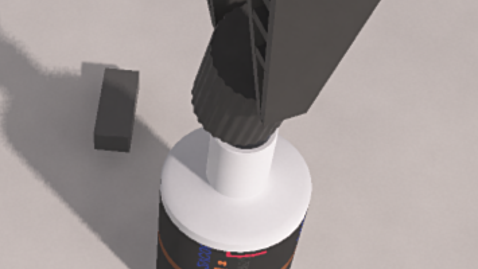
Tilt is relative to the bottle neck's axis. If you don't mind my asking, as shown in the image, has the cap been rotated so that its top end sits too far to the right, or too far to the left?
Its top end sits 8° too far to the right.

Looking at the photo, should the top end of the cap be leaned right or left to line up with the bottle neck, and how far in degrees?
Left, 8°

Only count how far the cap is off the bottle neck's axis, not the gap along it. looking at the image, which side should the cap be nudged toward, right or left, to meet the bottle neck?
right

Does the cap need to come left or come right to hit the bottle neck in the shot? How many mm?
Right, 2.2 mm

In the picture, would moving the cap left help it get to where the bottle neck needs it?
No

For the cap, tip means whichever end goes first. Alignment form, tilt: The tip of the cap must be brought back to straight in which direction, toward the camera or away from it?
The tip must be brought back 16° toward the camera.

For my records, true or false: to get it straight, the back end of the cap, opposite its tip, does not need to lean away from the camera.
False

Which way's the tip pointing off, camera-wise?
Away from the camera.
